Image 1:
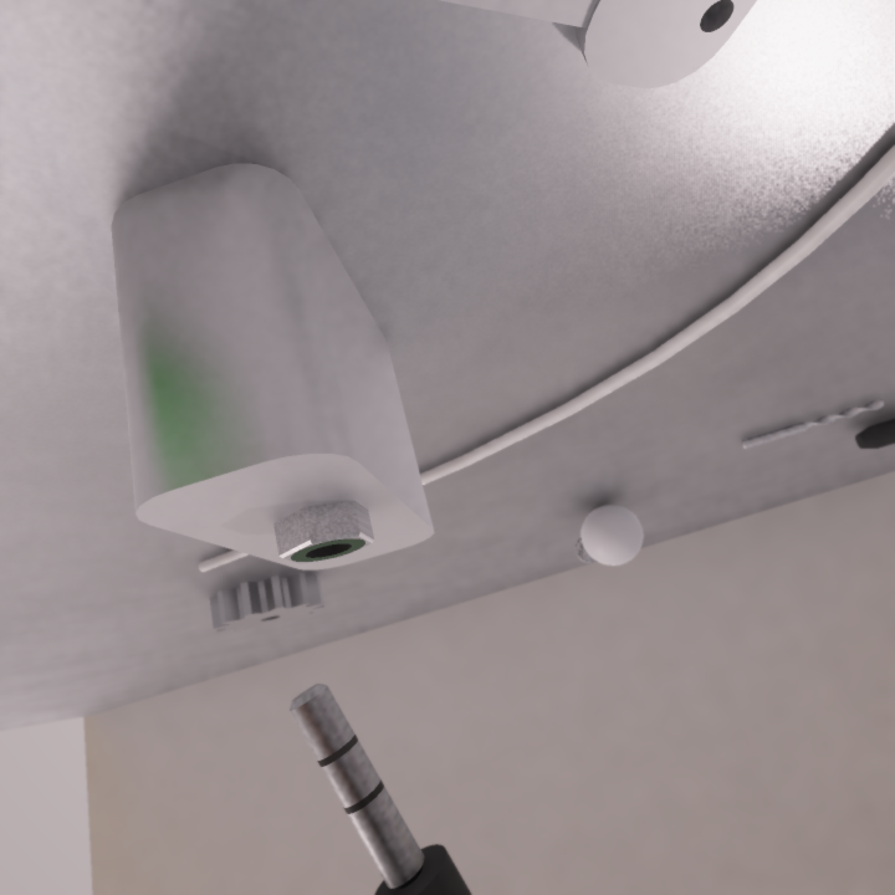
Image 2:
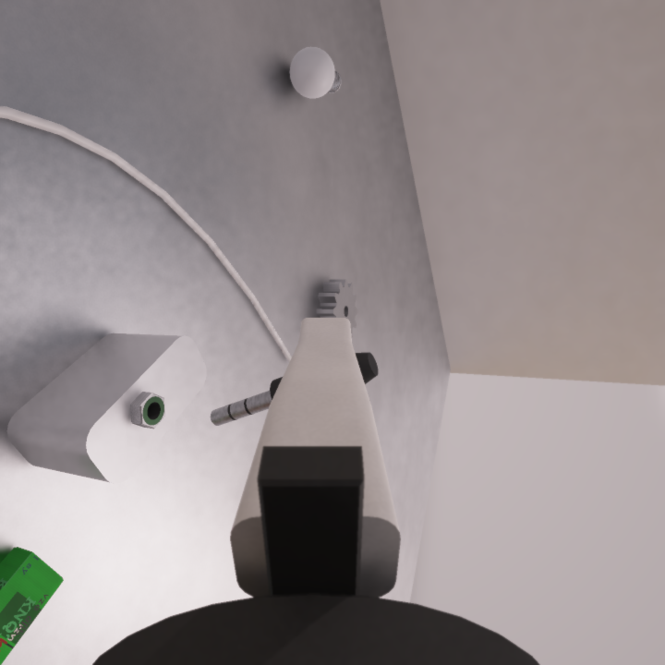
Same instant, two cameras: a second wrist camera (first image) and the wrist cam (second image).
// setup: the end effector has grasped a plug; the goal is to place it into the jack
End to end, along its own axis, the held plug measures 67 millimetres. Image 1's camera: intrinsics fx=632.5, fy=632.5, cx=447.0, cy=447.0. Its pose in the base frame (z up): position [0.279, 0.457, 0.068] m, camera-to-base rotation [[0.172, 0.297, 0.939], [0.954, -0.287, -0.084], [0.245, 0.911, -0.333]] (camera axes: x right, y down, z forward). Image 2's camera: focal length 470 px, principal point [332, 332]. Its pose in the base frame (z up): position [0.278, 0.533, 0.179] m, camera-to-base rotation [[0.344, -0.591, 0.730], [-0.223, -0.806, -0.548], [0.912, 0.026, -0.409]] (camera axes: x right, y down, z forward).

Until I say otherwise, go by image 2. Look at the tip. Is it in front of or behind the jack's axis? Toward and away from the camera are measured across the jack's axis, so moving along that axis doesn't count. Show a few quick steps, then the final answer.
Image 2: tip at [214, 418], jack at [153, 410]
Image 1: tip at [305, 692], jack at [328, 550]
Let g be the gap along the axis, d the offset away from image 2's camera, and s the offset downward in image 2
s ≈ 0.0 mm
In image 2 it looks 22.0 mm out along the axis: 0.72 g + 0.69 d = 22.0
In image 1 it looks 19.7 mm out along the axis: 0.97 g + 0.19 d - 0.12 s = 19.7
Solving: g = 17.7 mm, d = 13.4 mm
Final answer: behind
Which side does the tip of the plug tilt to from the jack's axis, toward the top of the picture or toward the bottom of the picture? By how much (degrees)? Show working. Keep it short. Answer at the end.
Tip at [214, 418]
50 mm back along its center line: [328, 379]
If it were straight, that would be at [333, 433]
The difference has a component of 52.7 px toward the top of the picture
At about 2.94 px/mm, that's 52.7 / 2.94 = 17.9 mm
Its rear end leans asin(17.9 / 50) = 21° that way, so its tip points toward the bottom of the picture
Final answer: 21° down
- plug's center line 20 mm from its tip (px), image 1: [374, 814]
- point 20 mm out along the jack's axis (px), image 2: [196, 416]
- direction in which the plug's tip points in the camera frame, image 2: [-0.88, 0.33, 0.35]
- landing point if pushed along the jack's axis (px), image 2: [178, 414]
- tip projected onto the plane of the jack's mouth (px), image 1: [286, 576]
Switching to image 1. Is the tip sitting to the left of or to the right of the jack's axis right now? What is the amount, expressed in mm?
6.7 mm left
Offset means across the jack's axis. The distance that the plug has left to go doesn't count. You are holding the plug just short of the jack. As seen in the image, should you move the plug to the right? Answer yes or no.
Yes
